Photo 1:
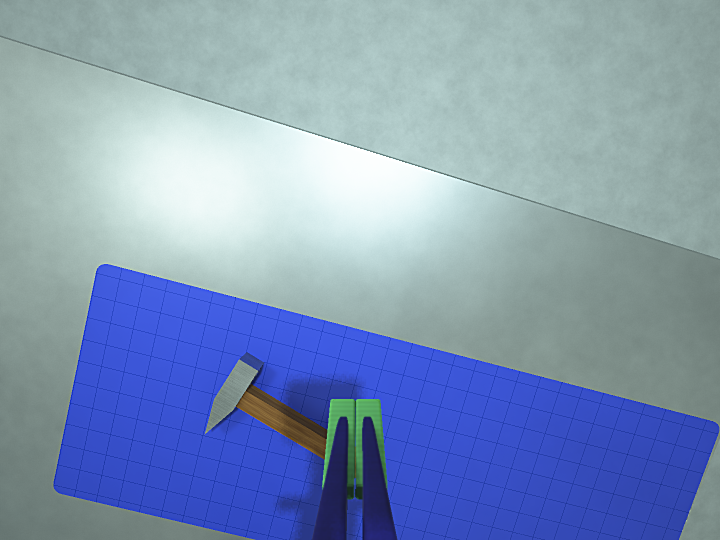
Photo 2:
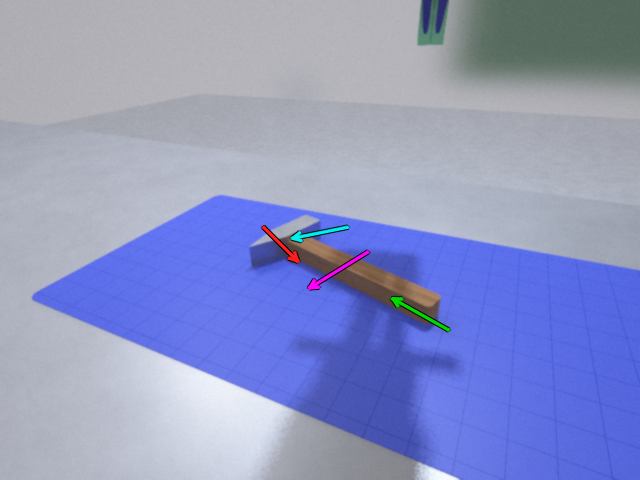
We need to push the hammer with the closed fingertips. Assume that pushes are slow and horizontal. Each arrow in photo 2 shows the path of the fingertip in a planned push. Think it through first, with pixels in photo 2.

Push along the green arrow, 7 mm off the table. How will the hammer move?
Center of mass: (296, 241)
Path: (448, 329) to (392, 298)
Looking along the push, its line passes 1 mm left of the center of mass.
That leaves almost no lever to turn it.
Answer: It slides along with almost no turn.
